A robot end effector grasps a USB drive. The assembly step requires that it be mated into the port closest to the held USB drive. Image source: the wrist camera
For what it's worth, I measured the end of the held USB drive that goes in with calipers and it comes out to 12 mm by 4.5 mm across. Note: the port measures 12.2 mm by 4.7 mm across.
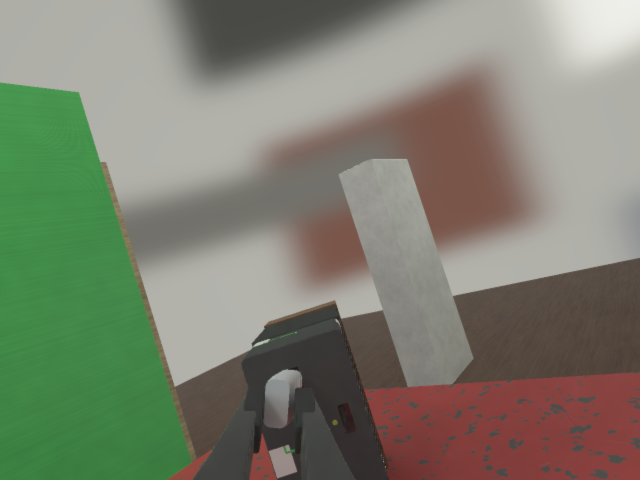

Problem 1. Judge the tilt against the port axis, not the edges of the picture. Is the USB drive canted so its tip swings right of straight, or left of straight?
Right
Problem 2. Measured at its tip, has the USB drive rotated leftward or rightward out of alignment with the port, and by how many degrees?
Rightward, 8°
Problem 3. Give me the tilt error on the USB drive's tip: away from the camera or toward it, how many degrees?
Away from the camera, 6°
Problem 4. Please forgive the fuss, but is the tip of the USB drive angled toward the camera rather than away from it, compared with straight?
No
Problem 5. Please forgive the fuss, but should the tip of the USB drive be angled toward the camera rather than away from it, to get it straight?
Yes
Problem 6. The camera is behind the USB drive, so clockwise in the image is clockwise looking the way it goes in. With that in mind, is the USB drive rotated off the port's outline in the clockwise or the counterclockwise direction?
It's rotated off in the clockwise direction.
